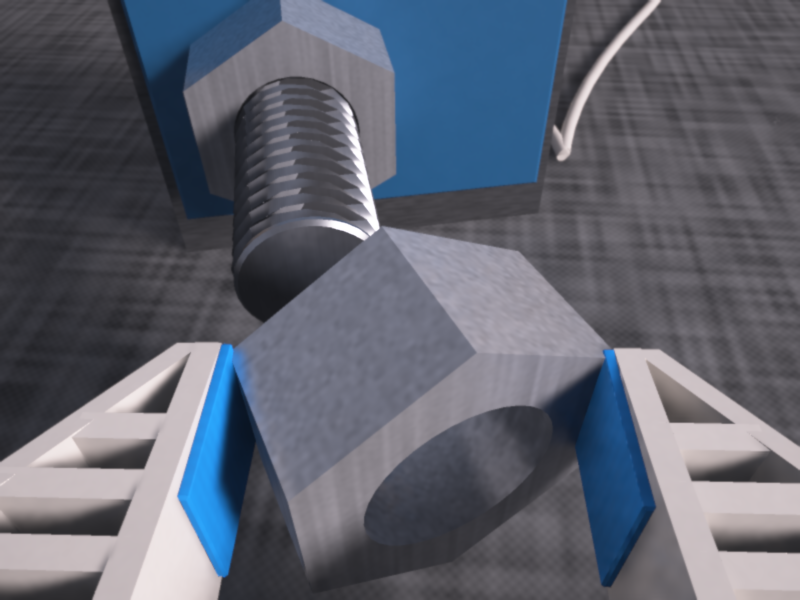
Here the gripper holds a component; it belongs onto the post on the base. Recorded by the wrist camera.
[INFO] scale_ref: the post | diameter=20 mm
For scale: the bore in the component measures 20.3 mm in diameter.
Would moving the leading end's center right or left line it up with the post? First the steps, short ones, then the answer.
Leading end at (385, 355), post at (312, 283)
Gap along the axis ≈ 13.3 mm
Pushed straight on, it lands at (369, 275)
Its miss has a component of 57.7 px right
Scale that way ≈ 8.03 px/mm
Offset = 57.7 / 8.03 = 7.2 mm
Answer: Left
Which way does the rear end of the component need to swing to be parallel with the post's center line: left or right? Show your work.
Leading end at (385, 355)
10 mm back along its center line: (427, 423)
If it were straight, that would be at (399, 431)
The difference has a component of 28.6 px right
At about 9.9 px/mm, that's 28.6 / 9.9 = 2.9 mm
Its rear end leans asin(2.9 / 10) = 17° that way, so its leading end points left
Answer: Left
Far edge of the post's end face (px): (321, 332)
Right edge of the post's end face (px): (384, 273)
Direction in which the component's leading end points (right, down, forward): [-0.43, -0.64, 0.64]
